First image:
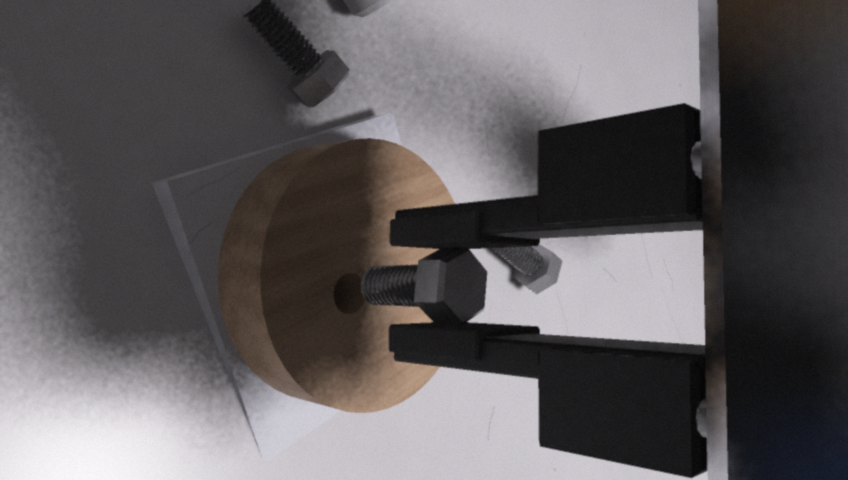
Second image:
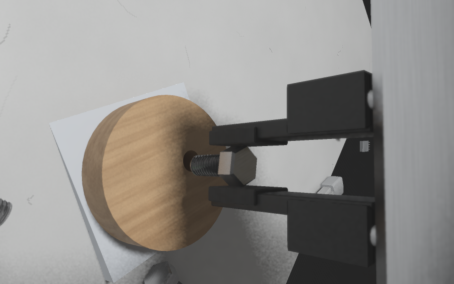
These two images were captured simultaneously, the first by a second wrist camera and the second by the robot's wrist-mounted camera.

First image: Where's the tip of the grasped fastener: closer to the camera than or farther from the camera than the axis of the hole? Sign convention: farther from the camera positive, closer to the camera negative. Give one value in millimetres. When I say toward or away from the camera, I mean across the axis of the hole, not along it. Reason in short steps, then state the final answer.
The first image: tip at x=374, y=285, hole at x=350, y=293
The second image: tip at x=197, y=165, hole at x=191, y=161
Let g be the gap along the axis, d the offset away from the first image's camera, and s the offset downward in the first image
s ≈ -2.5 mm
In the first image it looks 5.9 mm out along the axis: 0.63 g + 0.78 d + 0.01 s = 5.9
In the second image it looks 2.8 mm out along the axis: 0.63 g - 0.77 d + 0.09 s = 2.8
Solving: g = 7.1 mm, d = 1.9 mm
Answer: 1.9

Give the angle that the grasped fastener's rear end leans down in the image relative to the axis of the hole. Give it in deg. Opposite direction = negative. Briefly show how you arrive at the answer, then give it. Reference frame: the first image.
Tip at x=374, y=285
20 mm back along its center line: x=432, y=285
If it were straight, that would be at x=433, y=289
The difference has a component of 3.2 px up in the image
At about 4.42 px/mm, that's 3.2 / 4.42 = 0.7 mm
Its rear end leans asin(0.7 / 20) = 2° that way, so its tip points down in the image
Answer: -2
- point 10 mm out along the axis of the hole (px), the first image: x=376, y=295
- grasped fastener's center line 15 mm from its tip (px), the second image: x=220, y=165
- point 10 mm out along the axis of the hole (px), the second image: x=205, y=160
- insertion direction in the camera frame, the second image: [-0.71, 0.08, 0.70]
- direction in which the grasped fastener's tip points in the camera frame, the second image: [-0.71, 0.04, 0.70]
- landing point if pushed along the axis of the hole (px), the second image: x=188, y=165
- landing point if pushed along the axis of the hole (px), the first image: x=356, y=284

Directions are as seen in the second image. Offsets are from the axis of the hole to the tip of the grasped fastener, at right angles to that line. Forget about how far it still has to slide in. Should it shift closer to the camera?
No

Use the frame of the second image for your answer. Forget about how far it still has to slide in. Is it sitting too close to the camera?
Yes
